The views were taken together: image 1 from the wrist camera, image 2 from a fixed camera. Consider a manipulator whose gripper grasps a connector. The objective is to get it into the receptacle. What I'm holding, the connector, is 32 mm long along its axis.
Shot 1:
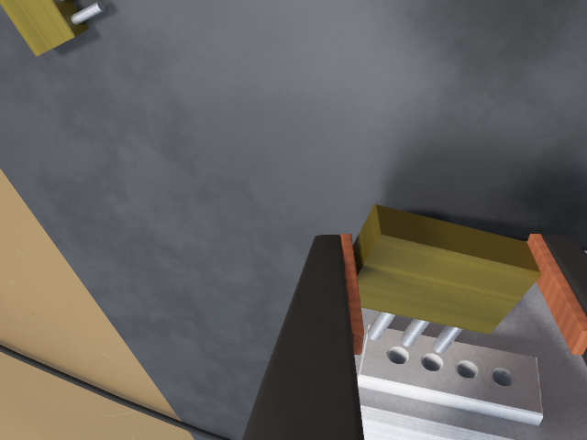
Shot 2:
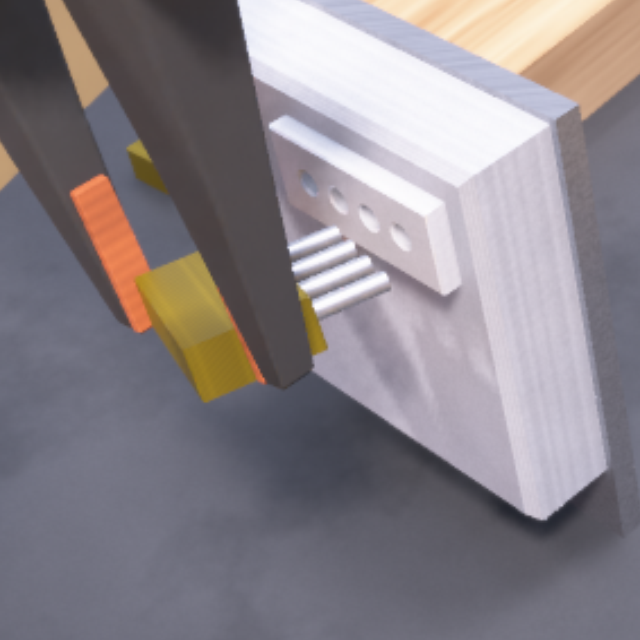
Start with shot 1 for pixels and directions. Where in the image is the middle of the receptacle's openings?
[449, 365]

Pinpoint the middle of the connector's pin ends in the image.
[390, 337]

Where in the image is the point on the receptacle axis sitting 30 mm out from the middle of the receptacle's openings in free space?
[475, 271]

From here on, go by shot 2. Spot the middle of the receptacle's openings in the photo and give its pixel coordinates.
[353, 209]

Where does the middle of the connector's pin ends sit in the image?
[361, 256]

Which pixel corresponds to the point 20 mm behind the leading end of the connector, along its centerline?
[241, 307]

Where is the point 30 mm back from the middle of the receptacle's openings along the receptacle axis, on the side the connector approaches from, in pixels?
[204, 306]

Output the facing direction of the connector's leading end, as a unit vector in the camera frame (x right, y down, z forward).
[0.88, -0.39, 0.29]

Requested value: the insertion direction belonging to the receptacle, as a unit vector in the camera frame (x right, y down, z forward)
[0.70, -0.51, 0.50]

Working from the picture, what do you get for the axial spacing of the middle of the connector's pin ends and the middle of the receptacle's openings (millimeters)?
9.2

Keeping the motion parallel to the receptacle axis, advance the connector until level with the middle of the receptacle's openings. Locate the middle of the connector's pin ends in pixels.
[406, 226]

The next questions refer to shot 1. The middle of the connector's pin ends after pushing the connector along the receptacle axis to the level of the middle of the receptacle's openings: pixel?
[386, 364]

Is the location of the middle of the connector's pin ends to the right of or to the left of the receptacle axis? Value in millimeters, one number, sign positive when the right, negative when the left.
-14.1

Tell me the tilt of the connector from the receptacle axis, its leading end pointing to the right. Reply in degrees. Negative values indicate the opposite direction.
-17.0

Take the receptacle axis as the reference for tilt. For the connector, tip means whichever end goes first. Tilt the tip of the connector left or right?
Right

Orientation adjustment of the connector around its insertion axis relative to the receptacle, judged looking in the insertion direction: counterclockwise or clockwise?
clockwise

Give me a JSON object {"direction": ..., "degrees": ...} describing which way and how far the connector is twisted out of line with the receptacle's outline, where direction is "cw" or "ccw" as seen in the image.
{"direction": "ccw", "degrees": 14.8}
